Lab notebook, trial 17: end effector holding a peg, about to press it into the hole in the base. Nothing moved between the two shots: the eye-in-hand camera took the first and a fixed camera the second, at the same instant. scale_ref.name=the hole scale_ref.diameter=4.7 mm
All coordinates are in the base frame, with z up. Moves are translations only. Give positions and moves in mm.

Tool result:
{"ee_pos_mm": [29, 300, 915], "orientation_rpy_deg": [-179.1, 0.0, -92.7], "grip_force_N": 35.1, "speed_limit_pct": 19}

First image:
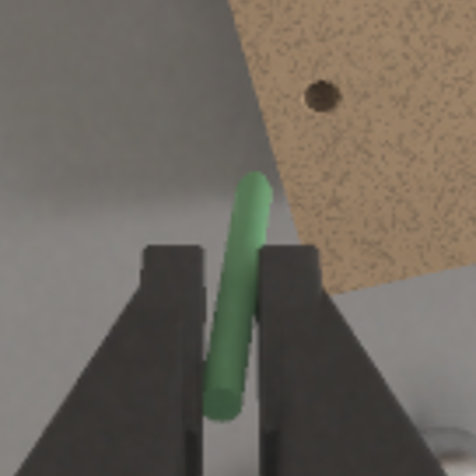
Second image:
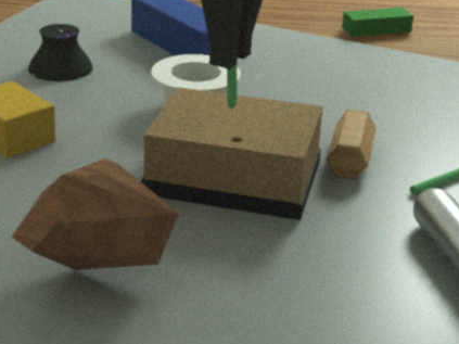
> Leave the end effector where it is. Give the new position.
[29, 300, 915]
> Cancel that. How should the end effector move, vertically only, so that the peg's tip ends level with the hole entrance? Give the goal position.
[29, 300, 895]
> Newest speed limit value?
19%
